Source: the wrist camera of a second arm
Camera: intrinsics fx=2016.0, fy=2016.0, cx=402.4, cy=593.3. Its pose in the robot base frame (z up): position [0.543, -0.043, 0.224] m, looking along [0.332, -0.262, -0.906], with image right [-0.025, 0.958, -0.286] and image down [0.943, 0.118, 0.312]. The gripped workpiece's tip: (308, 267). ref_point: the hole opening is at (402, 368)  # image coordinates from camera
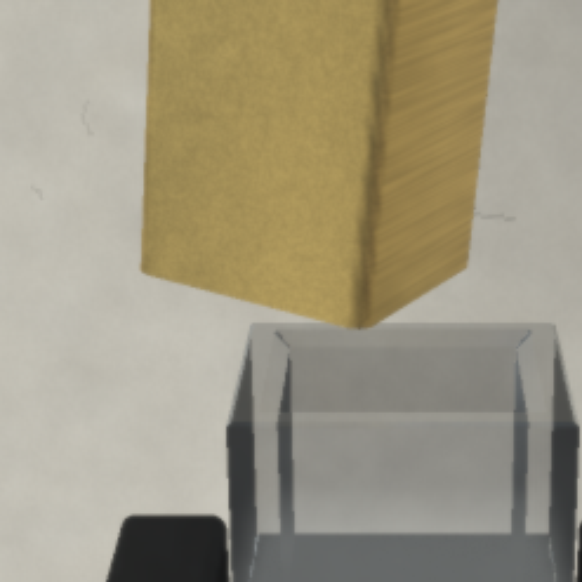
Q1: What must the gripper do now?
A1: Tilt the gripped workpiece's rear end 5° left and 4° away from the camera, pivoting on its tip. Twist it 26° counterclockwise, as seen from its rear end. Move the gripped workpiece 7.7 mm right and 8.1 mm away from the camera. Then push it straight in.
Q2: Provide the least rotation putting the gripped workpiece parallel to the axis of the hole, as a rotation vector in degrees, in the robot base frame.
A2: [1, -2, 6]
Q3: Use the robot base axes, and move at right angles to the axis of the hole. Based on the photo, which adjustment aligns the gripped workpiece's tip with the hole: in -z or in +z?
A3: -z
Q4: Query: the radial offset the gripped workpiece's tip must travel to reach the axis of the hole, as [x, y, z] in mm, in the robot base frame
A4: [-0.9, 4.8, -10.0]
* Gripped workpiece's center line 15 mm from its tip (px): (322, 79)
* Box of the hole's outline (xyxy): [276, 333, 529, 407]
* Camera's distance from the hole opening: 17.3 cm
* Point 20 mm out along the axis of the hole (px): (402, 132)
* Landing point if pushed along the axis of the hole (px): (310, 399)
